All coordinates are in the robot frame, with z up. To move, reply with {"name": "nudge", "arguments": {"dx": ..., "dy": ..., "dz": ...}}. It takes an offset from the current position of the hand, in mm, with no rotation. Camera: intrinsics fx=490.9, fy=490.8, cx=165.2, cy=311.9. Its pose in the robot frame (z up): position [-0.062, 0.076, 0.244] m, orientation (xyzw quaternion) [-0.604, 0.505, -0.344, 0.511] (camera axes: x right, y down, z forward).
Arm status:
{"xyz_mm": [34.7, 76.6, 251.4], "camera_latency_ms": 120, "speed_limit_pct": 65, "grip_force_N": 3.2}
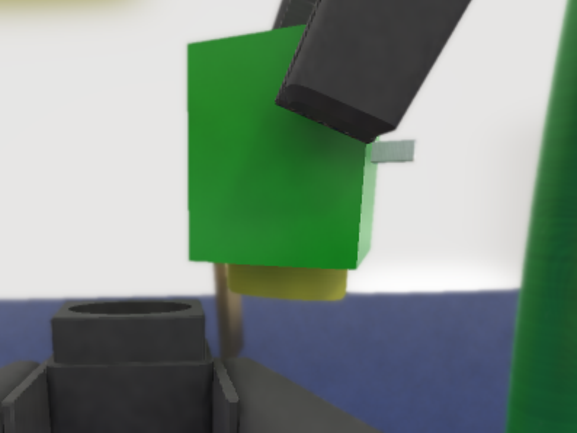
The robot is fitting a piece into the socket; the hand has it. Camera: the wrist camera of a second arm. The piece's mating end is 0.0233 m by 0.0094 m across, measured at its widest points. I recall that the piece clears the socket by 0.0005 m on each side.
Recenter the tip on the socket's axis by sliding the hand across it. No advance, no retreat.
{"name": "nudge", "arguments": {"dx": -7.6, "dy": 29.0, "dz": 2.5}}
